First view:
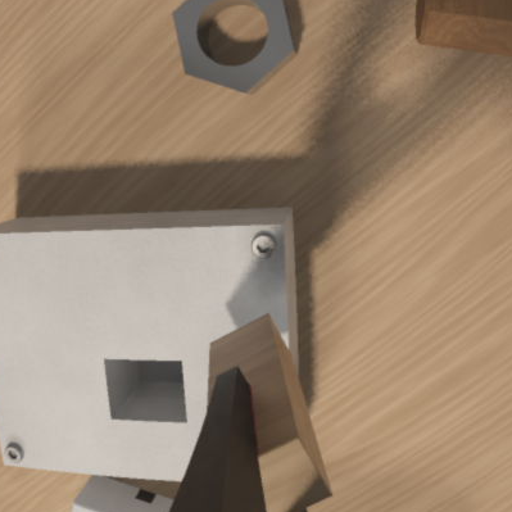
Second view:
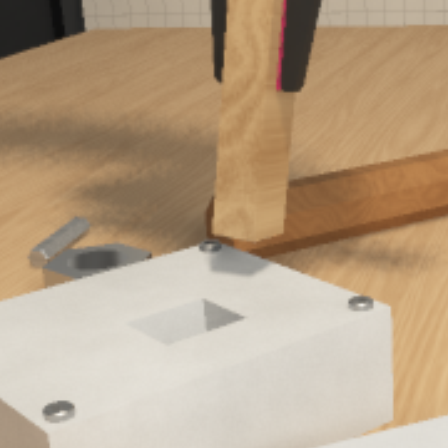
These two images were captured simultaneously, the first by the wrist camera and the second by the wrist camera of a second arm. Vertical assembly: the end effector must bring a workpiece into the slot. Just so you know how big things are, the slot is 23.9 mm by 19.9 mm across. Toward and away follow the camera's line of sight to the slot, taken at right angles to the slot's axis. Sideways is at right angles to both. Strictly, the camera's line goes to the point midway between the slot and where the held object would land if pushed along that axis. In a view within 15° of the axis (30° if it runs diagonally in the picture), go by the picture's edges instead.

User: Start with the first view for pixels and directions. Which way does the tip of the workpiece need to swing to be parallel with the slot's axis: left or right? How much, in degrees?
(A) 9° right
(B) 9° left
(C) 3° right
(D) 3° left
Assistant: A
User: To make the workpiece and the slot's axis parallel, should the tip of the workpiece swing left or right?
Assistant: right
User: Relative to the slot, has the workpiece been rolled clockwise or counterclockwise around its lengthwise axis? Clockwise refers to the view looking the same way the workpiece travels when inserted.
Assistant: counterclockwise
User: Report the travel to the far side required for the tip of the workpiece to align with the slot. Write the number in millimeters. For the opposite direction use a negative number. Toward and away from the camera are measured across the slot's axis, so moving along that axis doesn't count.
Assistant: 32.7
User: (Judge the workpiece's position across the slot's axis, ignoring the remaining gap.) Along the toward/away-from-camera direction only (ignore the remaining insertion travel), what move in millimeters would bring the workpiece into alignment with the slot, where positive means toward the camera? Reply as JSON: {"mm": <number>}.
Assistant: {"mm": -32.7}
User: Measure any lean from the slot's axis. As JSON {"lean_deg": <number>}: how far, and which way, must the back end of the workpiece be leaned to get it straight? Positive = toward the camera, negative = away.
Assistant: {"lean_deg": -5}
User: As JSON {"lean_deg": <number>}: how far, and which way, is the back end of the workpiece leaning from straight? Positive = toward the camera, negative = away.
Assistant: {"lean_deg": 5}
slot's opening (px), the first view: (145, 391)
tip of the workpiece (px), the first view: (250, 348)
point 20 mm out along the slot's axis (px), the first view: (124, 420)
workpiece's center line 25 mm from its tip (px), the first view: (255, 386)
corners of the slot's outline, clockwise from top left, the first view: (103, 358), (182, 360), (187, 423), (111, 419)
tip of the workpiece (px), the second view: (248, 234)
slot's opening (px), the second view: (185, 320)
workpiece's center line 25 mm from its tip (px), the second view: (255, 144)
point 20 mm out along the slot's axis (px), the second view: (178, 245)
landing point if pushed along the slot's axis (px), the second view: (251, 271)
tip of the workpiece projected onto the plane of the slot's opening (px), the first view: (256, 334)
